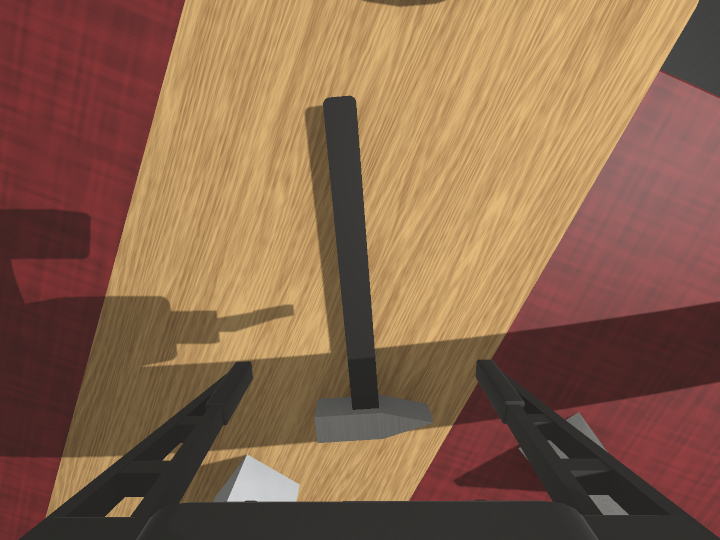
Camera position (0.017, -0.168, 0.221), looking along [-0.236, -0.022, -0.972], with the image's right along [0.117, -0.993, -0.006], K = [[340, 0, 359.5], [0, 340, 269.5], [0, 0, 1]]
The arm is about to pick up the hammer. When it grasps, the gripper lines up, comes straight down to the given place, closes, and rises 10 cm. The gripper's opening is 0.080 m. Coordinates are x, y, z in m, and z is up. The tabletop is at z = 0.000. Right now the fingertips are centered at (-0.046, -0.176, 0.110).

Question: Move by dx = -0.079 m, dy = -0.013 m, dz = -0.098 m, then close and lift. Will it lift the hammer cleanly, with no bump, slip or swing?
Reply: Yes.
